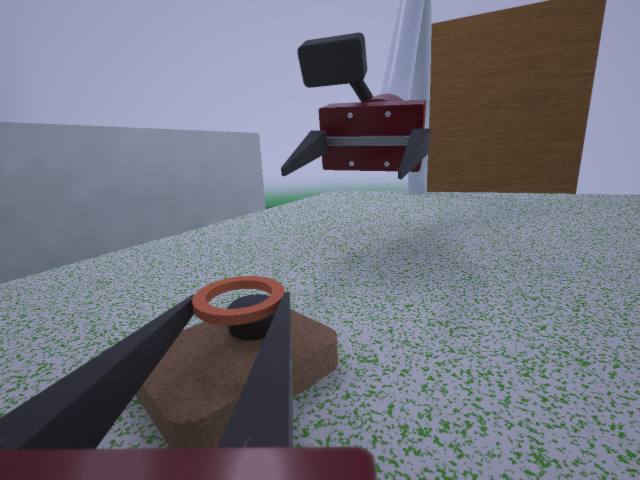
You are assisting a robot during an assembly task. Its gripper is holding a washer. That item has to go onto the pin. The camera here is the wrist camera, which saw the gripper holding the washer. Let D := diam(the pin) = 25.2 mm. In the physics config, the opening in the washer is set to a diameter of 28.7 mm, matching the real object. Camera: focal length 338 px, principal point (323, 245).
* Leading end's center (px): (240, 302)
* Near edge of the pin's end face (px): (253, 312)
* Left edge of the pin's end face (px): (229, 306)
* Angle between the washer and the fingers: 88.1°
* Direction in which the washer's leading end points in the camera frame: [0.01, 0.95, 0.30]
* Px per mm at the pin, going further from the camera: 0.8
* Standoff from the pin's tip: 6.6 mm
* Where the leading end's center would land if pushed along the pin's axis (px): (242, 315)
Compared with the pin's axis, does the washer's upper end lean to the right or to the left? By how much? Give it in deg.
1.0° right
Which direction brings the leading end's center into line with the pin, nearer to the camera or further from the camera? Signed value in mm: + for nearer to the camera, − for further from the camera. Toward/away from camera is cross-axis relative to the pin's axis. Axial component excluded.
-12.2
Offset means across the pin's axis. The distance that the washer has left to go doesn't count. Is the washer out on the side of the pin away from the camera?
No
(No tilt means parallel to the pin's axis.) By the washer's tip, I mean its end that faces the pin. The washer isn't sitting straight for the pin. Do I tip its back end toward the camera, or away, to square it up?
Away
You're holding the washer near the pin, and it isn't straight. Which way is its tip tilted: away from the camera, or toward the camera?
away
